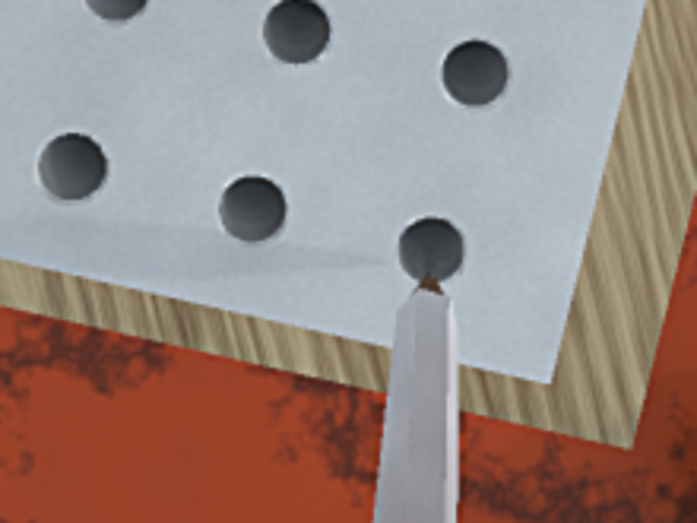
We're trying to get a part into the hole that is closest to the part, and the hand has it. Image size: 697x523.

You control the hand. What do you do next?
Tilt the part's tail end 2 degrees to the right, pivoting on its leading end. Move the part 1.6 mm toward the viewer. Then push it straight in.
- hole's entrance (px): (430, 252)
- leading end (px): (429, 274)
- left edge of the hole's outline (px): (397, 253)
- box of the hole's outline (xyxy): [397, 219, 464, 285]
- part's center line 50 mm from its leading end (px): (418, 477)
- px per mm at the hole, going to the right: 7.3
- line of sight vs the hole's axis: 21 degrees
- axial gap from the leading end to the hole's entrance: 3.6 mm
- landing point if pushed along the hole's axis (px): (429, 263)
